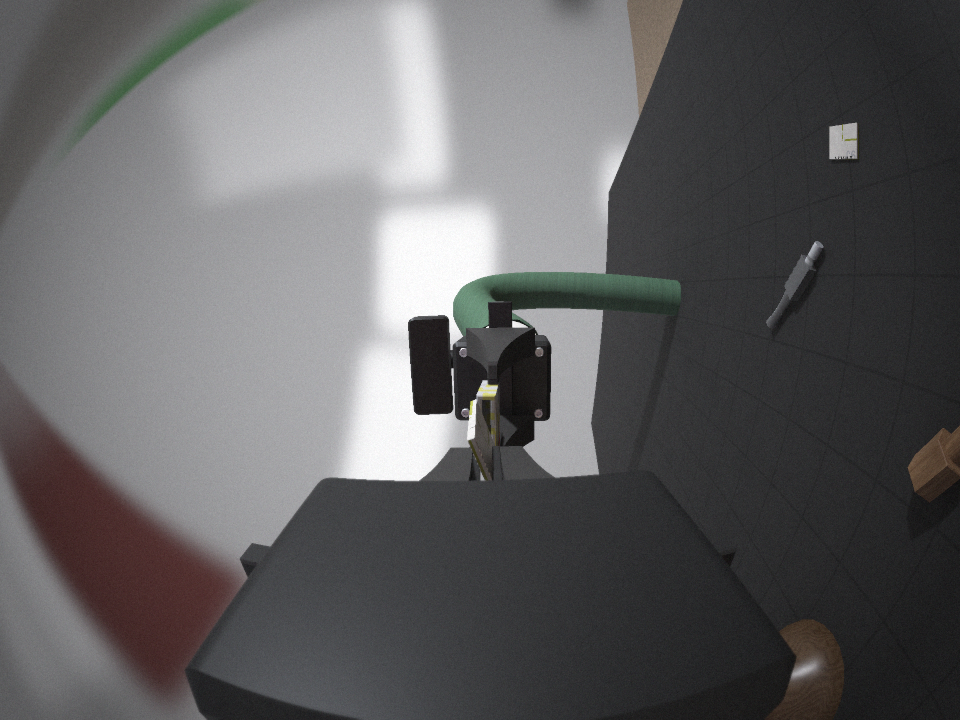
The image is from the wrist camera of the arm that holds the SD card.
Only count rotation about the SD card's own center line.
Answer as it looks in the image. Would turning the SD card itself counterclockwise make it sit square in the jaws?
no
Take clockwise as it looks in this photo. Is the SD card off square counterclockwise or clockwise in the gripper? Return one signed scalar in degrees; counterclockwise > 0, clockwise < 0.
19
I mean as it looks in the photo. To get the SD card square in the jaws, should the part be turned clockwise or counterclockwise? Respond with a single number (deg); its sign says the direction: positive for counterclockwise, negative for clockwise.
-19
